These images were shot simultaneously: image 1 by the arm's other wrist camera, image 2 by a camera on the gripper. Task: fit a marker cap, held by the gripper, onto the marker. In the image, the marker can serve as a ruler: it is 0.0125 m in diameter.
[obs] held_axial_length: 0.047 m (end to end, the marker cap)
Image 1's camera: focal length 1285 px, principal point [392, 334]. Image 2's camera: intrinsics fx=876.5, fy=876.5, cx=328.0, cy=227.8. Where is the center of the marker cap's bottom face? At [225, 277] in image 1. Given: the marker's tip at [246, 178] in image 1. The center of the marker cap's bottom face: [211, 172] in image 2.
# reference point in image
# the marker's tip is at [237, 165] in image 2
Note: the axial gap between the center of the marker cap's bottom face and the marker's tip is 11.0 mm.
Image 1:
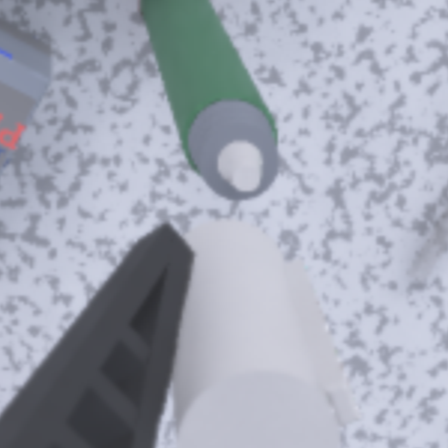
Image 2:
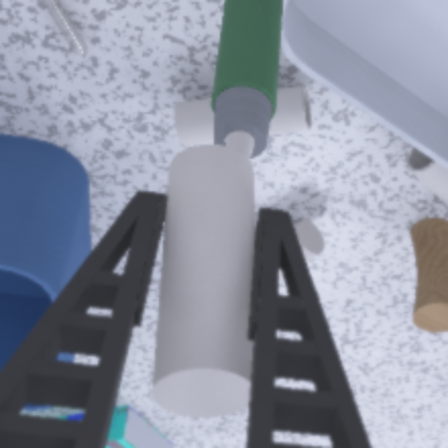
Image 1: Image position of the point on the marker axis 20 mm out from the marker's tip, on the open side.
[268, 232]
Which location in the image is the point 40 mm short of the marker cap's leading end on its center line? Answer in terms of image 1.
[253, 414]
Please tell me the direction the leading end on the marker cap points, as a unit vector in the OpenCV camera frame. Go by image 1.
[-0.19, -0.39, 0.90]
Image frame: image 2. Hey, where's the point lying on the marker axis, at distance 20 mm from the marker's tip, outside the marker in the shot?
[230, 242]
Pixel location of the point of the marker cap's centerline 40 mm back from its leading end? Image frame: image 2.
[205, 357]
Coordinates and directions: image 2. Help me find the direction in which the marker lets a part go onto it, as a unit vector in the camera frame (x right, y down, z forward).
[0.01, -0.78, 0.62]
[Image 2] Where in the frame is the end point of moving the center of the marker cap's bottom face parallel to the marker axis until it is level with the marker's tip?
[216, 130]
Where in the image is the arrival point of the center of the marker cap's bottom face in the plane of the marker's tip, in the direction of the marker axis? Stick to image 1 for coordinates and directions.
[215, 245]
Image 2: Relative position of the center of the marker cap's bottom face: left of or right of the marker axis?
left
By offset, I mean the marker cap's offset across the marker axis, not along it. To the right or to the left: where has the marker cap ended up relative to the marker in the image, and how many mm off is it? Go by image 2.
To the left, 5 mm
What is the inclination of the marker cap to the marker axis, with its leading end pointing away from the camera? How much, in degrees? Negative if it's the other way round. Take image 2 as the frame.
0.7
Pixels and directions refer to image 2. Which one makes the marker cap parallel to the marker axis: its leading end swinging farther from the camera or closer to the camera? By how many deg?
closer, 0.7 degrees
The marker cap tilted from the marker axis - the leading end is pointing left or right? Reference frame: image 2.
left
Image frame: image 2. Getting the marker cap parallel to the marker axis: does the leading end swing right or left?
right
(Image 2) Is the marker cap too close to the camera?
Yes.
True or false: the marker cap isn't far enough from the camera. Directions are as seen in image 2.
True
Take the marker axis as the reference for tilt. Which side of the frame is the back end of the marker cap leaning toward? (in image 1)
Left
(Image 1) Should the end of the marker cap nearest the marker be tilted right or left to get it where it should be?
left
